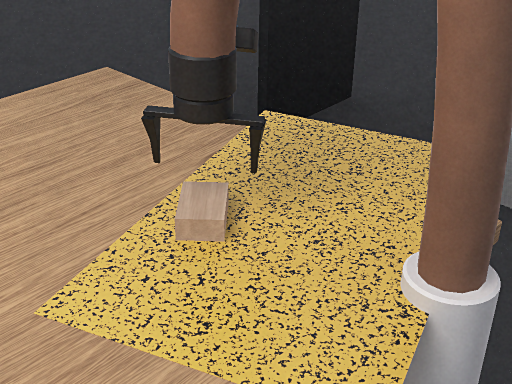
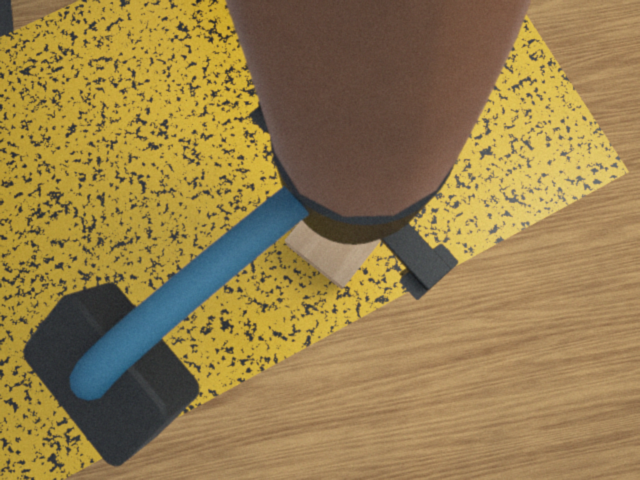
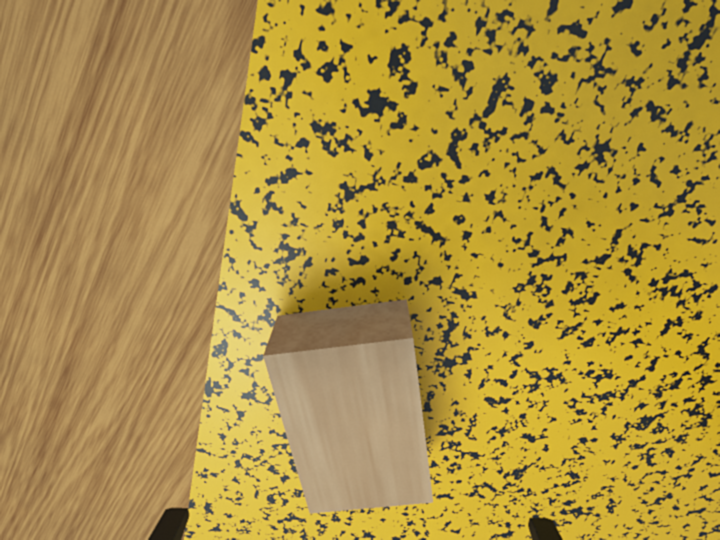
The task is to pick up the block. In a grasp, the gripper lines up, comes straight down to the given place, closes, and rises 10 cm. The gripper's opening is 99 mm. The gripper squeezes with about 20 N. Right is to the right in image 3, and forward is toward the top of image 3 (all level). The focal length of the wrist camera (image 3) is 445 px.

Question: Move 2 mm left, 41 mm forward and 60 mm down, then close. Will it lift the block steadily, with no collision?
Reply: No

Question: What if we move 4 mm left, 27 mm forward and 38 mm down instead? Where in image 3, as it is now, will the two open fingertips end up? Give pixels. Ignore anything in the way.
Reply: (205, 359) and (493, 366)
